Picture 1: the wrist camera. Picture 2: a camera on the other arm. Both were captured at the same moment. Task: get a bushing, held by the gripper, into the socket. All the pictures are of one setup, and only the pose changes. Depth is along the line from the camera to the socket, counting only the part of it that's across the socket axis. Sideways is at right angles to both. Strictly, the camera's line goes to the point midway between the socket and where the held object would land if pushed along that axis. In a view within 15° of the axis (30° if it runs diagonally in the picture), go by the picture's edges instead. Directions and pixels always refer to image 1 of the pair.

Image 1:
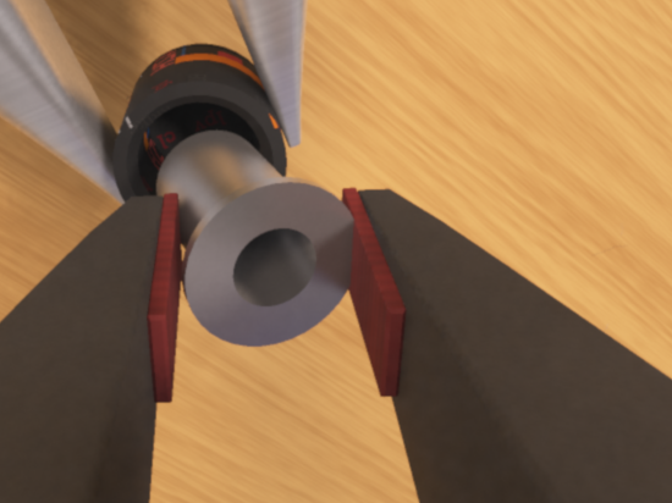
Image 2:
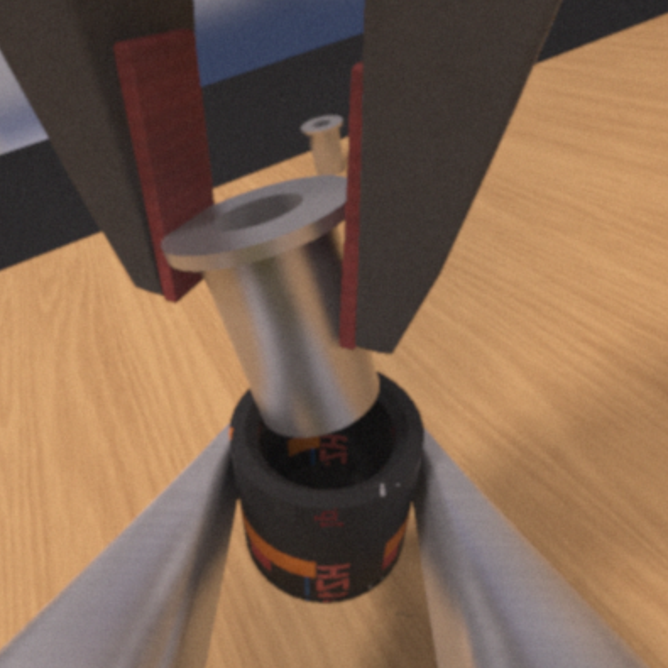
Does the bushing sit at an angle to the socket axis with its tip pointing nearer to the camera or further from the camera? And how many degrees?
0 deg

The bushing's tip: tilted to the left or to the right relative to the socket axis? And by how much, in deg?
left, 17 deg

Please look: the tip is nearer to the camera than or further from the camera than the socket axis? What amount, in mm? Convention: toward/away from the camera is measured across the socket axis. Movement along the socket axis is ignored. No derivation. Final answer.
further, 1.4 mm
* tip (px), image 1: (210, 182)

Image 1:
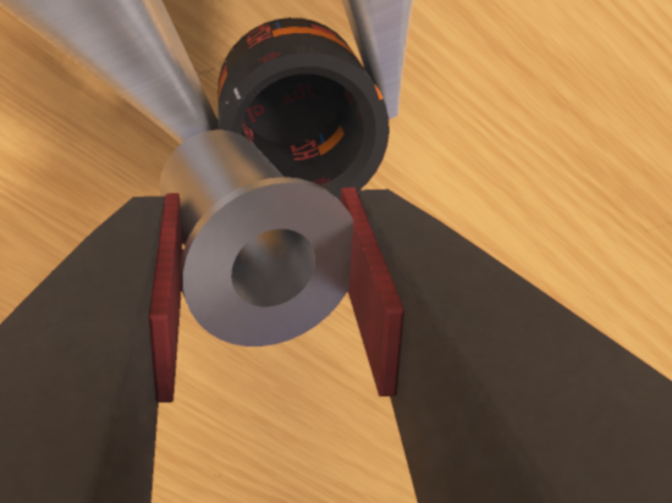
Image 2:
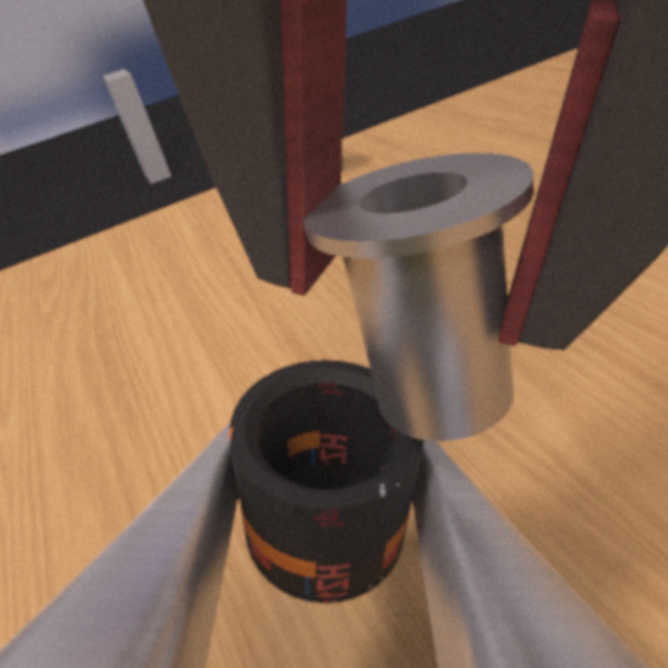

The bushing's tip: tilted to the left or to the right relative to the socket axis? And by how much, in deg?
left, 16 deg

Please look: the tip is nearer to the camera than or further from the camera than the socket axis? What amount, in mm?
further, 2.5 mm
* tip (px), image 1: (213, 182)

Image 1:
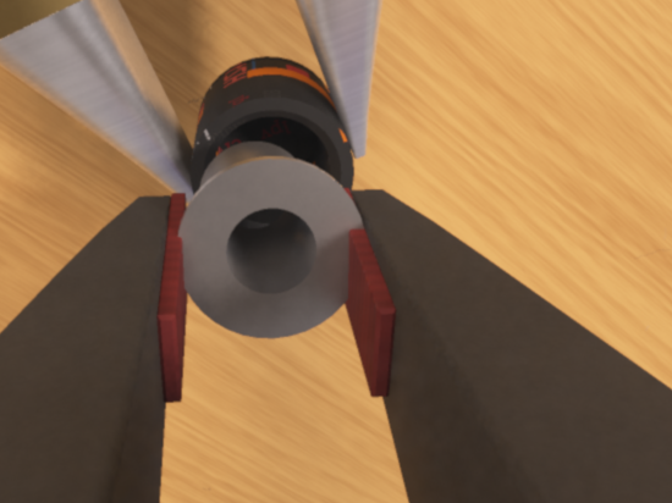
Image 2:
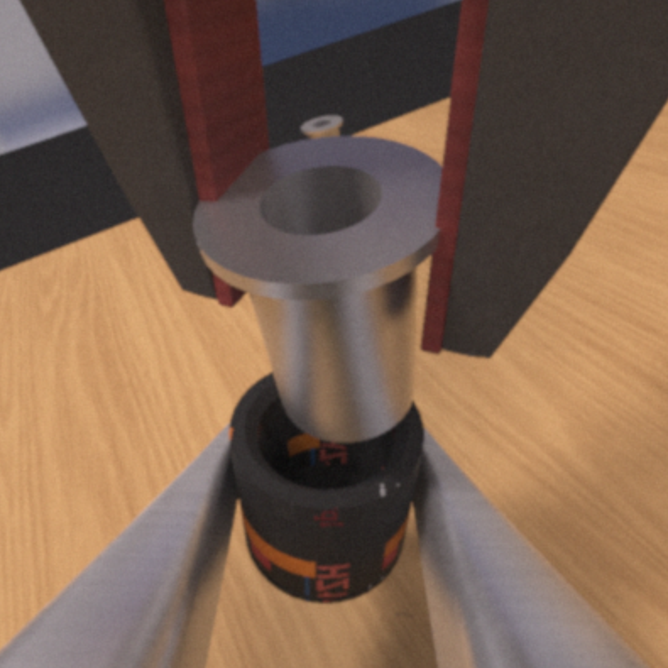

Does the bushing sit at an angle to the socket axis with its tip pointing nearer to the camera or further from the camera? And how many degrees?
further, 10 deg

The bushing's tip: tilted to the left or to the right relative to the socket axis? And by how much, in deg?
left, 4 deg

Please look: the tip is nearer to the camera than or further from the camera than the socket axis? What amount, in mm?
nearer, 1.6 mm
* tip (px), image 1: (253, 194)

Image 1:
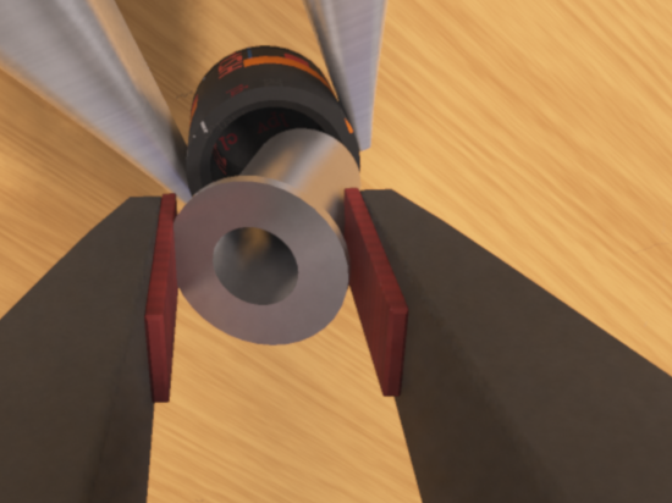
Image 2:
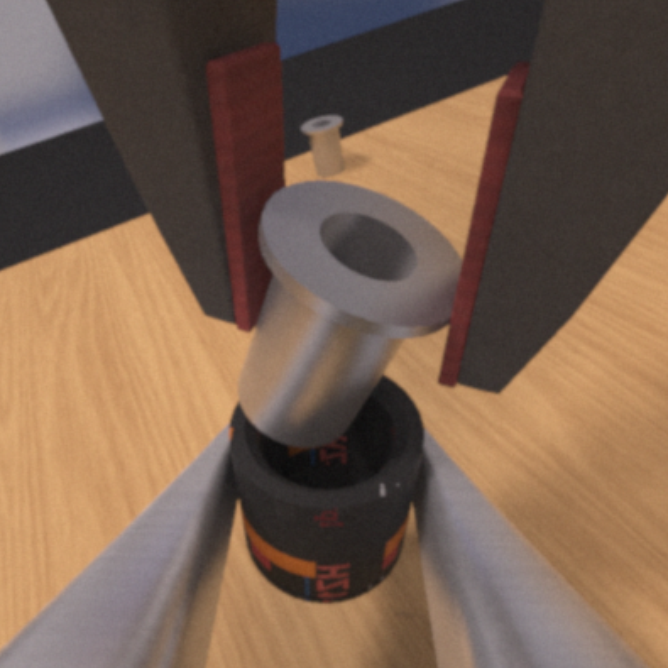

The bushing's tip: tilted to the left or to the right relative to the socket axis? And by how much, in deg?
right, 19 deg

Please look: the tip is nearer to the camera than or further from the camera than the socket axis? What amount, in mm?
further, 1.7 mm
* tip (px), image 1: (305, 181)

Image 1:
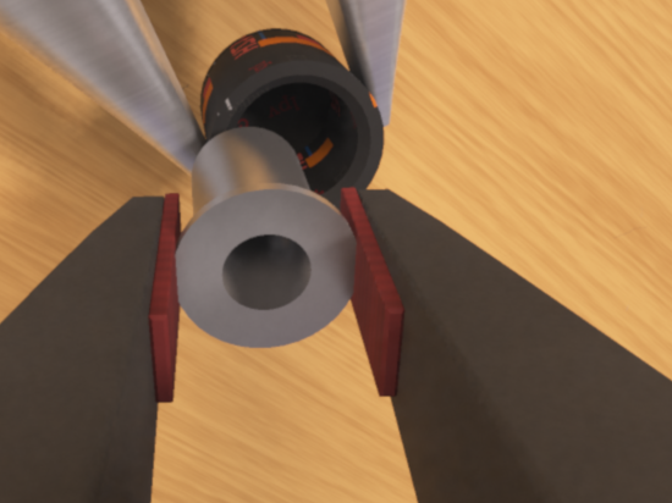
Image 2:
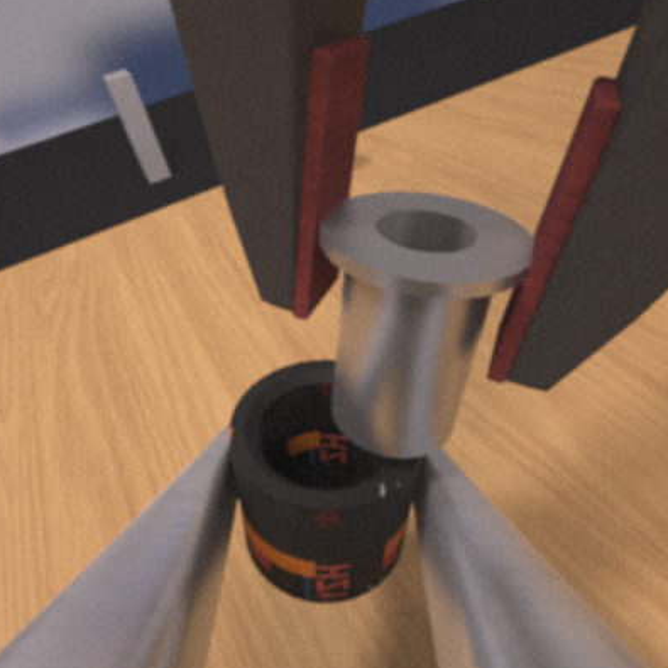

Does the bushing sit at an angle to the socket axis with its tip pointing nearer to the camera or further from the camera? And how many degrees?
nearer, 3 deg

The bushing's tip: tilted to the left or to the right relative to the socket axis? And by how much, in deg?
right, 3 deg

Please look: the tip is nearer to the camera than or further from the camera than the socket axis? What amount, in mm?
further, 0.4 mm
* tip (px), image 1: (246, 178)

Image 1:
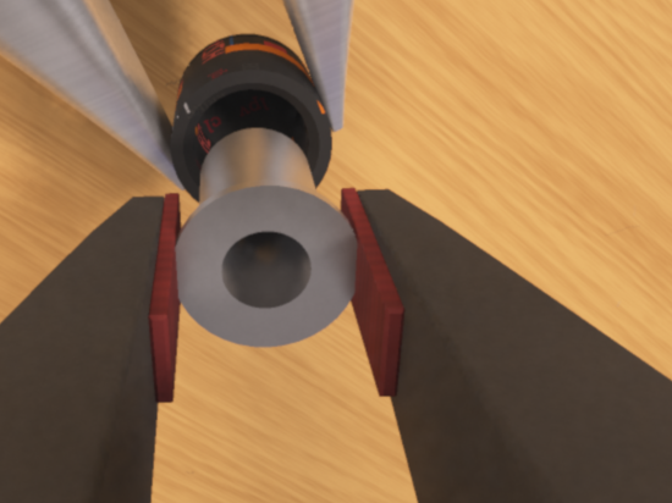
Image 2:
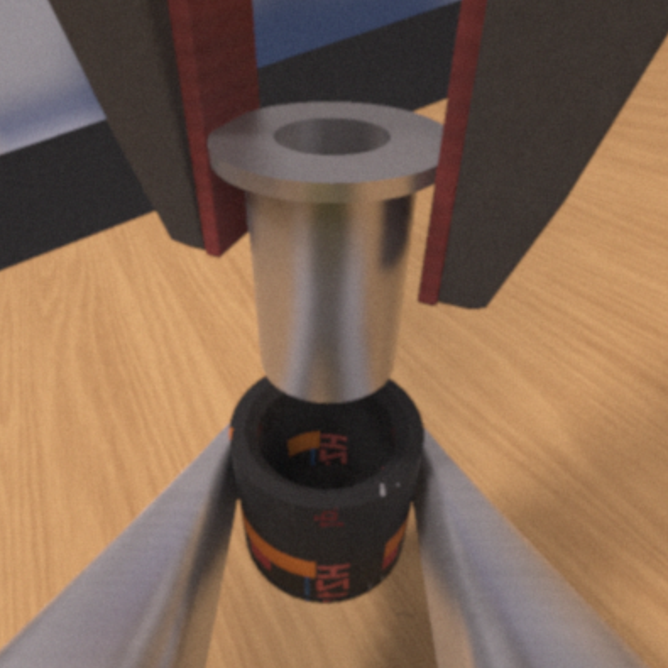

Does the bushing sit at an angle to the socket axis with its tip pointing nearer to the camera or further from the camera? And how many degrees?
0 deg

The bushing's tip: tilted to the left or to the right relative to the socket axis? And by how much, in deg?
0 deg

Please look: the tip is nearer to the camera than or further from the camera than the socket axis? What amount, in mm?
0.0 mm
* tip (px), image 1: (255, 179)
